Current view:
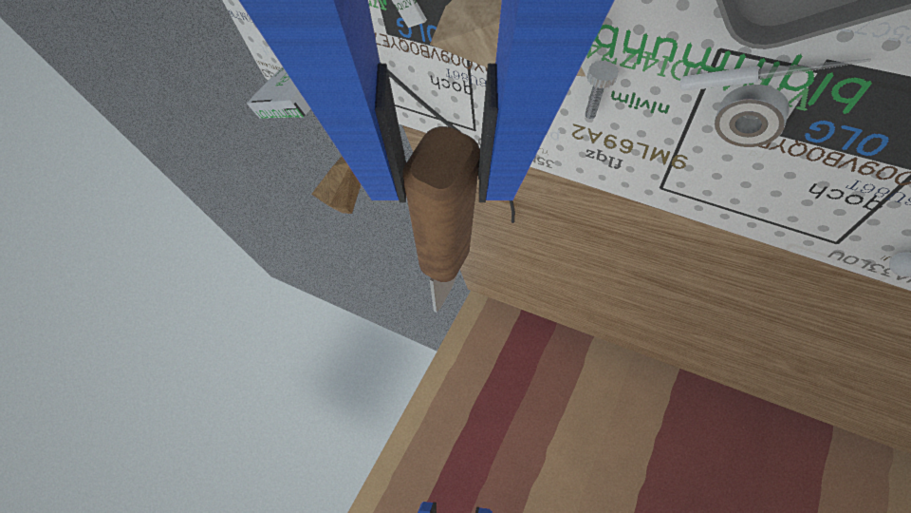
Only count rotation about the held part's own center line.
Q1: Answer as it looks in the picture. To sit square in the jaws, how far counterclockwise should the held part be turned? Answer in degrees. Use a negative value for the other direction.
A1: 28
